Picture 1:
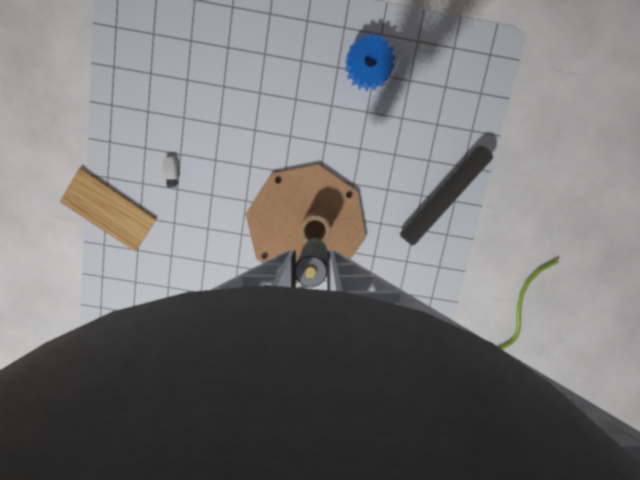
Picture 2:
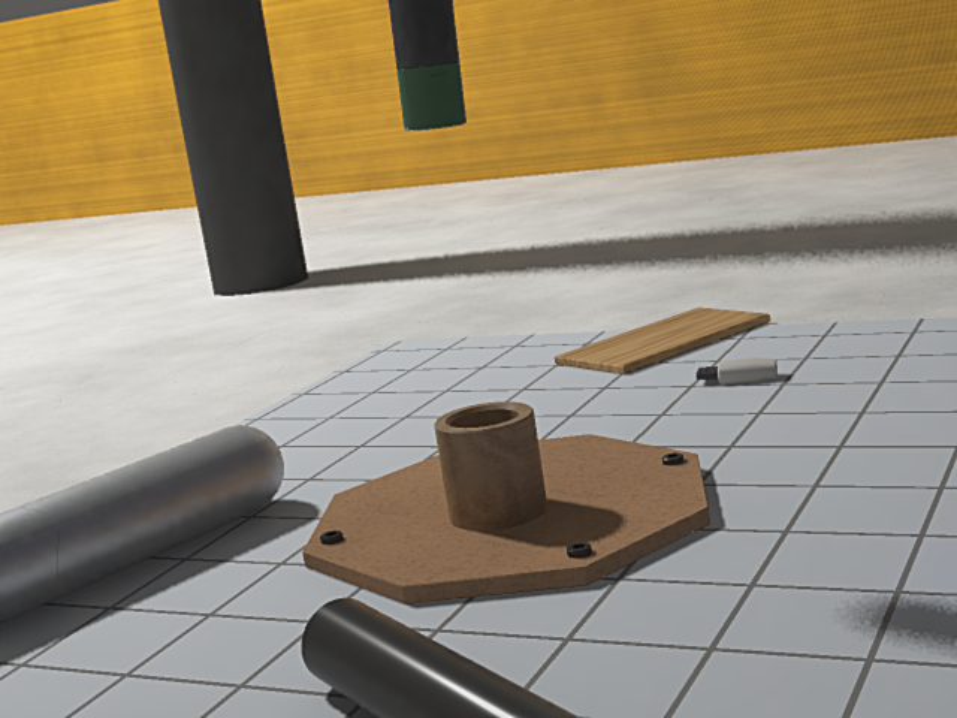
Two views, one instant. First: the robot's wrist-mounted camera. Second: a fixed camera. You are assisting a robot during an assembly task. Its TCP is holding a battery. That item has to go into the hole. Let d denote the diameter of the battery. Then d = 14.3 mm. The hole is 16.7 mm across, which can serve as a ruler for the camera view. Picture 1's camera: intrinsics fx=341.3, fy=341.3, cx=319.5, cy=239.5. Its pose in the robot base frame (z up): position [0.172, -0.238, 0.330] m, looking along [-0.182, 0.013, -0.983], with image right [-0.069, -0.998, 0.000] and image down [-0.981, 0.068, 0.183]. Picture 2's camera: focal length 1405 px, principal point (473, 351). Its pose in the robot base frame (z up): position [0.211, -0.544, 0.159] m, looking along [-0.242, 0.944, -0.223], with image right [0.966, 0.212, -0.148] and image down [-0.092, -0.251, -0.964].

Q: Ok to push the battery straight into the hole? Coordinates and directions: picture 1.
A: Not yet. Shift the battery 0.9 mm left. Then guide it straight in.

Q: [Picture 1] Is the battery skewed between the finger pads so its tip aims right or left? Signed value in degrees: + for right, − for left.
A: +1.3
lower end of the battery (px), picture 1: (315, 250)
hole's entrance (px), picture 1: (315, 230)
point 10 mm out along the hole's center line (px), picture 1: (315, 232)
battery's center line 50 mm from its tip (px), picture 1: (310, 271)
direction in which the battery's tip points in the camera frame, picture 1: [0.02, -0.15, 0.99]
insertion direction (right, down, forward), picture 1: [0.00, -0.18, 0.98]
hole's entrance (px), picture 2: (483, 415)
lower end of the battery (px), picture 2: (435, 127)
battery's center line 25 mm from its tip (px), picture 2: (422, 14)
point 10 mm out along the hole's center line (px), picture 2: (477, 375)
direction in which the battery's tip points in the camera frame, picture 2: [0.11, 0.97, 0.21]
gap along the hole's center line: 68.9 mm
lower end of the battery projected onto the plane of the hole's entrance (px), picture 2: (480, 417)
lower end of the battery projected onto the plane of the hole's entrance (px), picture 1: (316, 231)
